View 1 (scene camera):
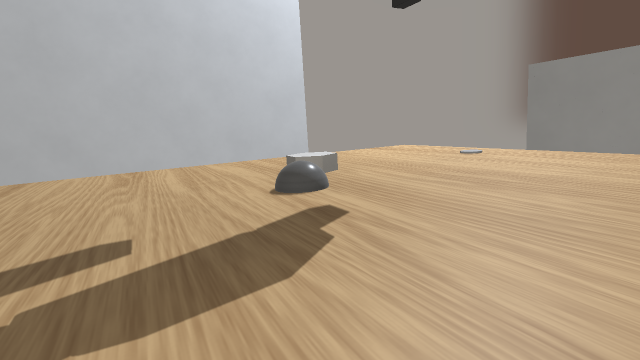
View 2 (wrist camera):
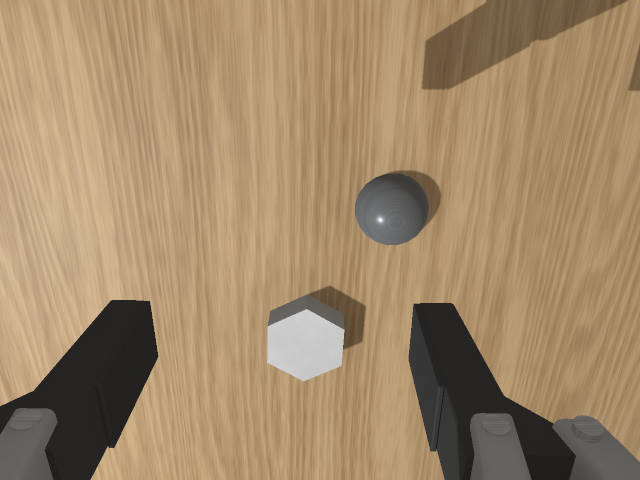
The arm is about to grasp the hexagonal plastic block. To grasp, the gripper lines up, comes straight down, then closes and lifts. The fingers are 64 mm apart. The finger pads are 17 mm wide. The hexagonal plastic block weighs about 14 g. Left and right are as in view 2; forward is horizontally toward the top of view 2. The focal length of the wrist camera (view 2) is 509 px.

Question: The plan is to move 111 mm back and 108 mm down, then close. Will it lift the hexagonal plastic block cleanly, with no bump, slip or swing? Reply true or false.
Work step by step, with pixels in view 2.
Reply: Open fingertips: (244, 389) and (364, 390)
Their height above the table: 3 mm
Way in: clear.
Between the pads: nothing. They close 7 mm to the side of it.
Answer: false

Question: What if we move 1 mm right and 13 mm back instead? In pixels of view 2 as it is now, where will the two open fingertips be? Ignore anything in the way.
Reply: (166, 370) and (412, 372)

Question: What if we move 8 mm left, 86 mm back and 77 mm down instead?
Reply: (212, 391) and (353, 392)

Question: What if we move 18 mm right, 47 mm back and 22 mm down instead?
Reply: (250, 412) and (446, 415)

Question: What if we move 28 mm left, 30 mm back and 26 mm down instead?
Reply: (105, 361) and (304, 363)
